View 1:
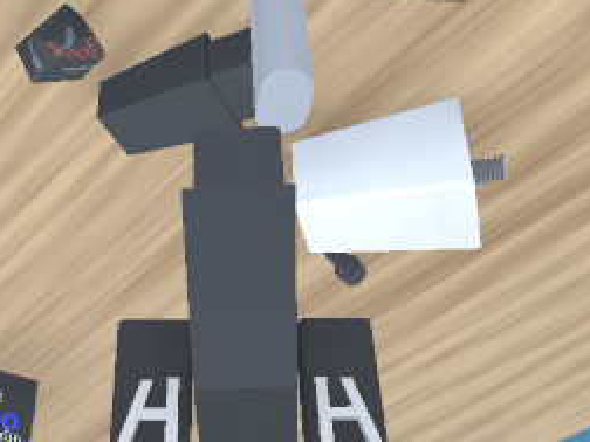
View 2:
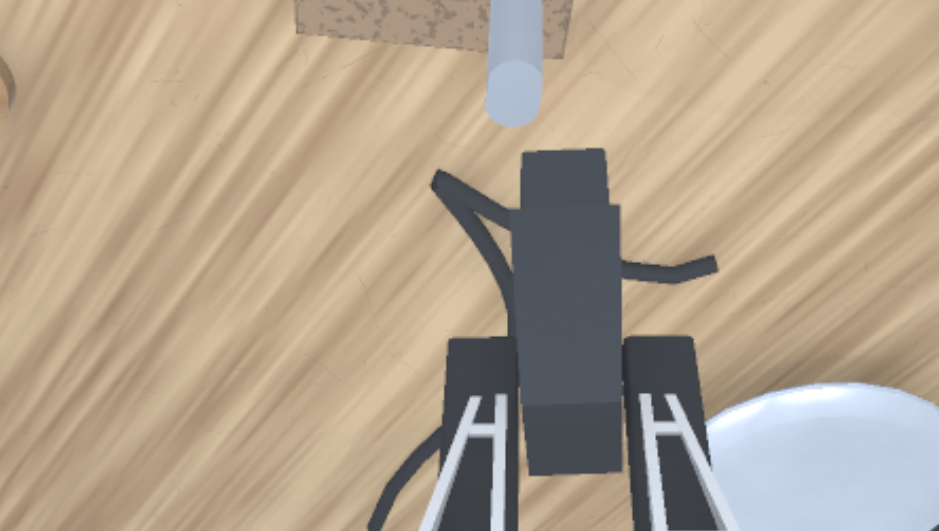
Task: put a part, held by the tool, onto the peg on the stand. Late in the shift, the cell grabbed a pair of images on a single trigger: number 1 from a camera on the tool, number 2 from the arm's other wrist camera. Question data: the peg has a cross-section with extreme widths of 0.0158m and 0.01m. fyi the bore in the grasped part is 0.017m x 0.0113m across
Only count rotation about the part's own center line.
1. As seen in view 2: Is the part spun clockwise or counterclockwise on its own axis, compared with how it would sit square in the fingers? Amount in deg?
Counterclockwise, 3°

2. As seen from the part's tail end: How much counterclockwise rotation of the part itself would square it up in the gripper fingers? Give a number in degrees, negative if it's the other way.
-3

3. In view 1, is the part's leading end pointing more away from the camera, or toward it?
Away
